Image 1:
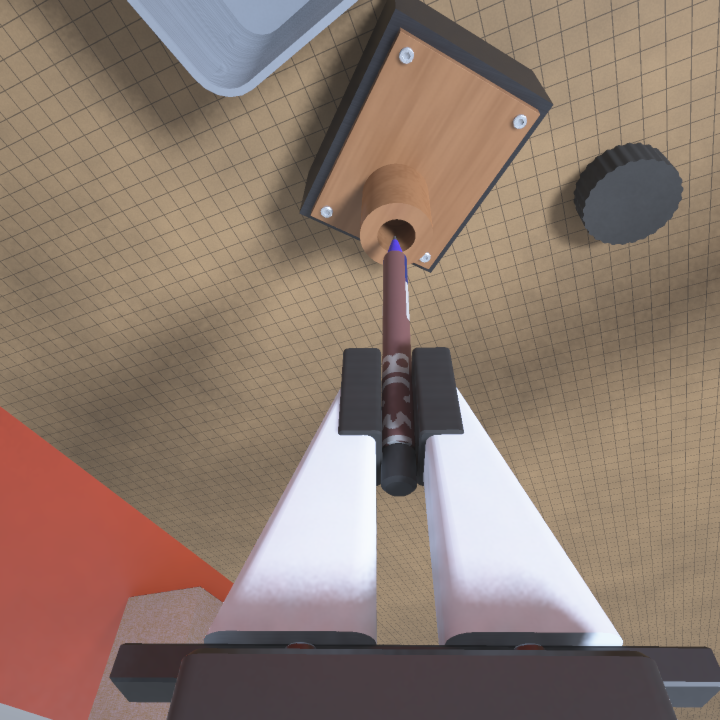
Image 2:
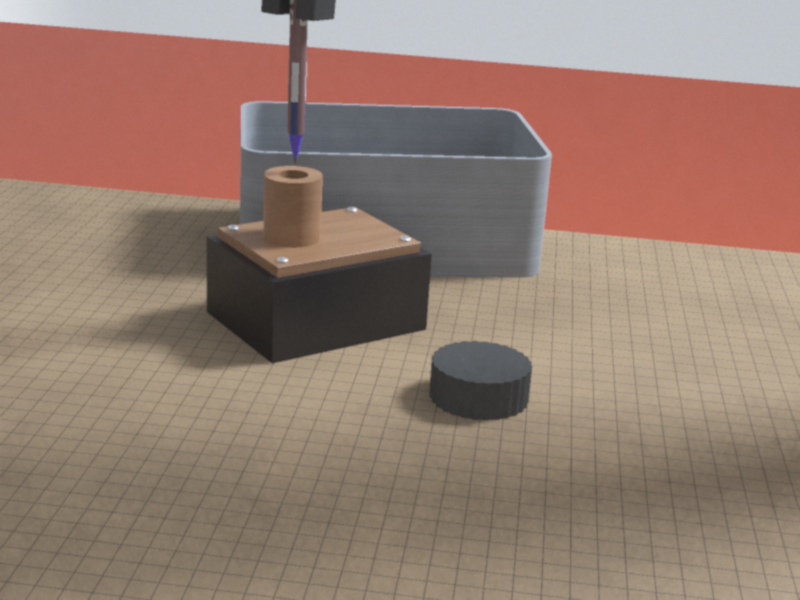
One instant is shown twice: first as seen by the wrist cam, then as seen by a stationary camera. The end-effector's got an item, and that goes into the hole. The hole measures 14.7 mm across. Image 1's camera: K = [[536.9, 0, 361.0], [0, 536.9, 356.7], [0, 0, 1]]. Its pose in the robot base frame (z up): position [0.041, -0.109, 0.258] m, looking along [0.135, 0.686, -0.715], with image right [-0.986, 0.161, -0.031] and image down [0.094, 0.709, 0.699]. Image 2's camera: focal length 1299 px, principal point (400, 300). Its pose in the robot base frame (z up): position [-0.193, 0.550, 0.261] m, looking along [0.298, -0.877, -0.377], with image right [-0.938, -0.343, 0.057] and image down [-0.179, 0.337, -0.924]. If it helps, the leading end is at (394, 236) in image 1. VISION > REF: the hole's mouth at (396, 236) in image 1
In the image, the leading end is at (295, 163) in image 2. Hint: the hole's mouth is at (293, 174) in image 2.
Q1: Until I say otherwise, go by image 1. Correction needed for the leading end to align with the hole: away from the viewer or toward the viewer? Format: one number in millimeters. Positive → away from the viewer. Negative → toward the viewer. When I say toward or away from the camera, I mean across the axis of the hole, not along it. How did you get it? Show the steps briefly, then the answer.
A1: Image 1: leading end at (394, 236), hole at (396, 236)
Image 2: leading end at (295, 163), hole at (293, 174)
Let g be the gap along the axis, d the offset away from image 1's camera, and s the offset to the right in image 1
s ≈ -0.7 mm
In image 1 it looks 0.2 mm out along the axis: 0.52 g + 0.85 d = 0.2
In image 2 it looks 5.1 mm out along the axis: 0.96 g - 0.25 d - 0.14 s = 5.1
Solving: g = 4.5 mm, d = -2.5 mm
Answer: 2.5
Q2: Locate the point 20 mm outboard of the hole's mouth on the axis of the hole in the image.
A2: (397, 266)
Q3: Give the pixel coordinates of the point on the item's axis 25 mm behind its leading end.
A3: (395, 276)
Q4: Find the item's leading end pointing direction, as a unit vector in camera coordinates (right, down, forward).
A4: [0.03, -0.70, 0.71]
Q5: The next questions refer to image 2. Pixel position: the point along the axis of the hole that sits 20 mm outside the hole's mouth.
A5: (294, 133)
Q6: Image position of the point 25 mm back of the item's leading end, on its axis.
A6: (296, 112)
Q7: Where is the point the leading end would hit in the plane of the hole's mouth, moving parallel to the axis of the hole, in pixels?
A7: (294, 172)
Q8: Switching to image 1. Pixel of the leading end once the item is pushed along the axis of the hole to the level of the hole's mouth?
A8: (394, 230)
